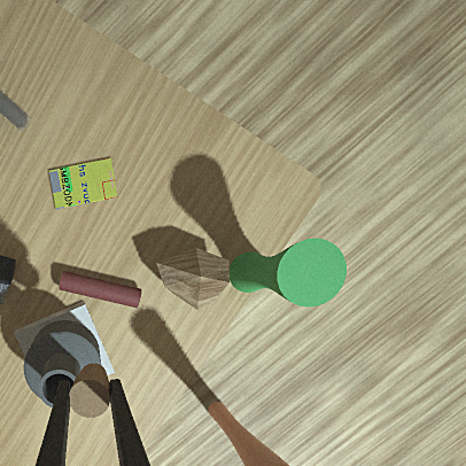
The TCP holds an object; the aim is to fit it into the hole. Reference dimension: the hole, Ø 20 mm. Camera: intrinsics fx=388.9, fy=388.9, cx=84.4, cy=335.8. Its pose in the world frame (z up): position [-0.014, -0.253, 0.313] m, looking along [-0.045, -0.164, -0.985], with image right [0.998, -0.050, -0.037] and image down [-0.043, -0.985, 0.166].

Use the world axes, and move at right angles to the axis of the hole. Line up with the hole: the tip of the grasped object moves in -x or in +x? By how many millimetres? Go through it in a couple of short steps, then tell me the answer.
Move right ≈ -19.5 mm, along [0.99, -0.11, -0.04]
Move away from the camera ≈ 12.5 mm, along [-0.12, -0.99, -0.08]
x: -19.5 × 0.99 + 12.5 × -0.12 = -20.8 mm
=> 20.8 mm -x

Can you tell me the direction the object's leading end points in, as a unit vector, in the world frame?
[0.06, 0.10, -0.99]

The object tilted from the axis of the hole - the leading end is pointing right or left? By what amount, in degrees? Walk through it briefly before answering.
Leading end at (93, 375)
30 mm back along its center line: (89, 397)
If it were straight, that would be at (95, 396)
The difference has a component of 5.4 px left
At about 2.02 px/mm, that's 5.4 / 2.02 = 2.7 mm
Its tail end leans asin(2.7 / 30) = 5° that way, so its leading end points right
=> 5° right

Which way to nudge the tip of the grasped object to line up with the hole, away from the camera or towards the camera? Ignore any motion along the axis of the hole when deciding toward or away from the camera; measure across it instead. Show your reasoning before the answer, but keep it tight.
Leading end at (93, 375), hole at (59, 389)
Gap along the axis ≈ 6.4 mm
Pushed straight in, it lands at (93, 371)
Its miss has a component of 20.0 px towards the camera
Scale that way ≈ 1.6 px/mm
Offset = 20.0 / 1.6 = 12.5 mm
=> Away

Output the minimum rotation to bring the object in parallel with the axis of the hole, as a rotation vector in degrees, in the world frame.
[-1, 5, 0]

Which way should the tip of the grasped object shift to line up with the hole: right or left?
Left

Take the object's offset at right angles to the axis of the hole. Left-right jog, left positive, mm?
19.5 mm

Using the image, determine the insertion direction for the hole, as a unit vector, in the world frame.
[-0.03, 0.09, -1.00]

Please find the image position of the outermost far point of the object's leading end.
(92, 387)

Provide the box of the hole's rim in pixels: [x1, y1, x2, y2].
[42, 373, 76, 405]

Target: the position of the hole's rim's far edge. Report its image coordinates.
(58, 405)

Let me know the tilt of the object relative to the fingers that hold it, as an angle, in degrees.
5

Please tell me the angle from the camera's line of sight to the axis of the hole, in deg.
22

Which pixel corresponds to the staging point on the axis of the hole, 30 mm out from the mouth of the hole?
(55, 411)

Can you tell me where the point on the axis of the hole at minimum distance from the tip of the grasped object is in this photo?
(58, 393)
